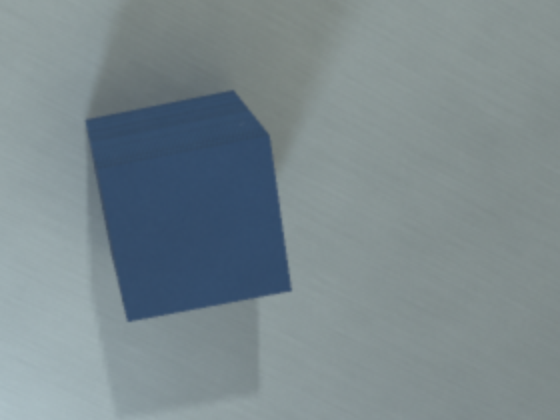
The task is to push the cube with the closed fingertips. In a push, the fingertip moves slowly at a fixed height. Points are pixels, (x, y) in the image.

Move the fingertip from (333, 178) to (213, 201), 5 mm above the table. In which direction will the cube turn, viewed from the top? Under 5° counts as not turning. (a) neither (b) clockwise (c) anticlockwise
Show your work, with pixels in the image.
In the image, it goes mostly left.
The center of mass is at (182, 200). Projected to the push's height, it's at (174, 181).
The push's line passes below the center of mass.
Pushing left, below the center of mass, turns it clockwise.
Answer: b
